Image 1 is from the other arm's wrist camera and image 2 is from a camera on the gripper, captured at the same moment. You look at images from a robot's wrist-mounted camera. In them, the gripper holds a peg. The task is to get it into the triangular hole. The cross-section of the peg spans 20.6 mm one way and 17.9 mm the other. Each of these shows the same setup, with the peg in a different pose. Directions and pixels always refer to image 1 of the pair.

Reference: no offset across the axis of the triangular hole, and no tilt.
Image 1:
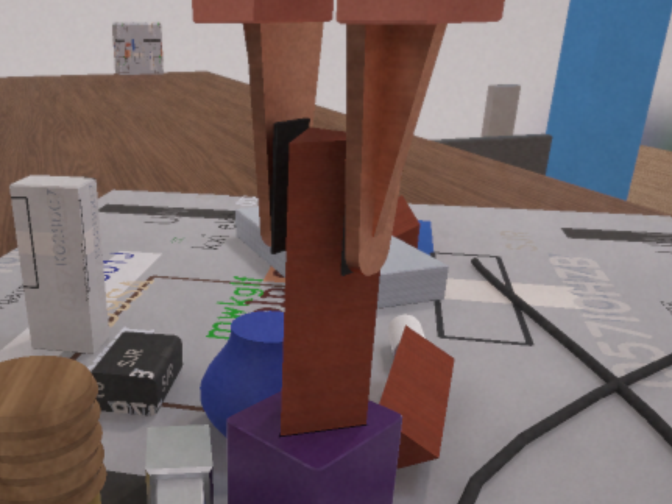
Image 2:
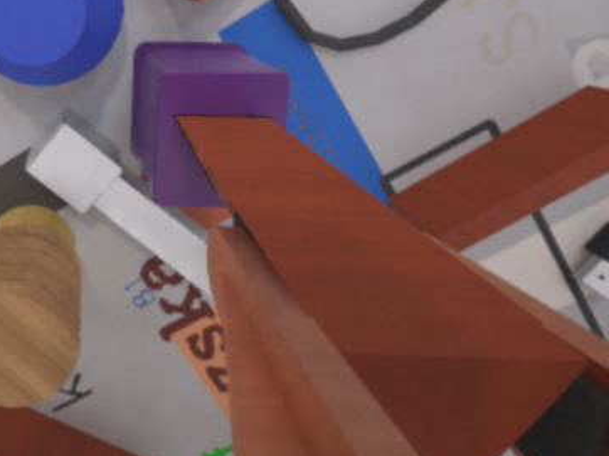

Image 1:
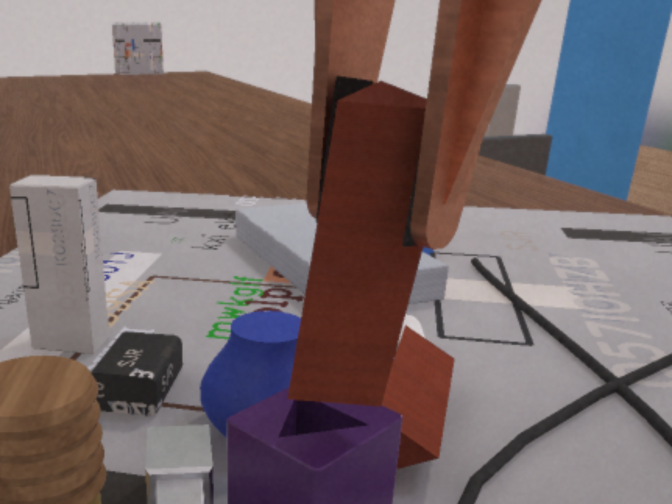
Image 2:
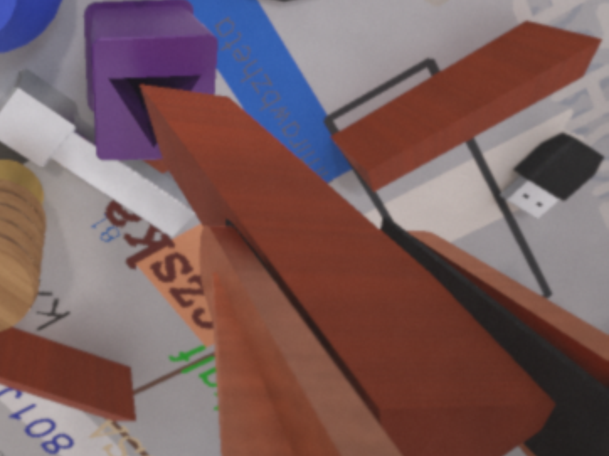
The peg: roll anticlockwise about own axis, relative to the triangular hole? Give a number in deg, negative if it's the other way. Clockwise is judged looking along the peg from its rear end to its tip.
-14.0
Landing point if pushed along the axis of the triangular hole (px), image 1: (329, 422)
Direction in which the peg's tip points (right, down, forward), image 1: [-0.08, 0.83, 0.55]
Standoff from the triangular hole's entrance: 9 mm

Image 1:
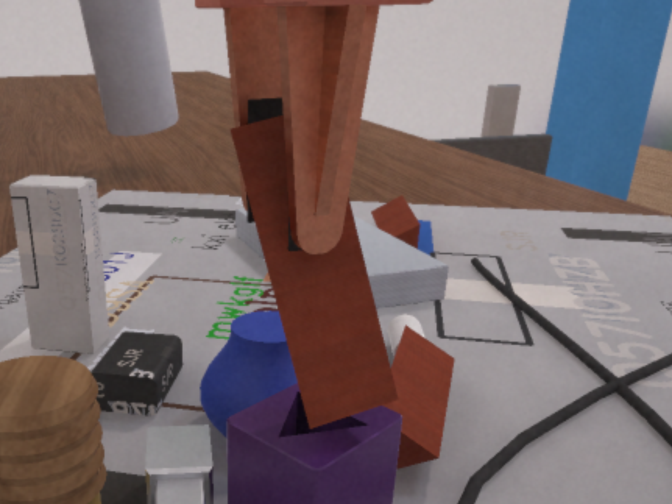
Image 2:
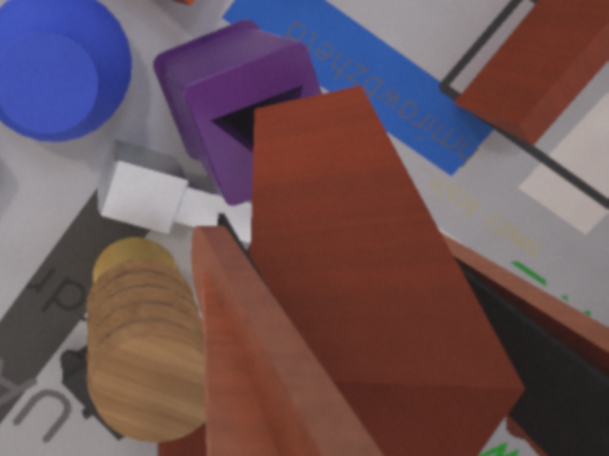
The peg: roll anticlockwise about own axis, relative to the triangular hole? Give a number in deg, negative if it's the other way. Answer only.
0.1
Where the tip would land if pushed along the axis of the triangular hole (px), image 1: (343, 431)
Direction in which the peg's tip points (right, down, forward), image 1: [0.27, 0.95, 0.15]
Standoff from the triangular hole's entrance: 6 mm
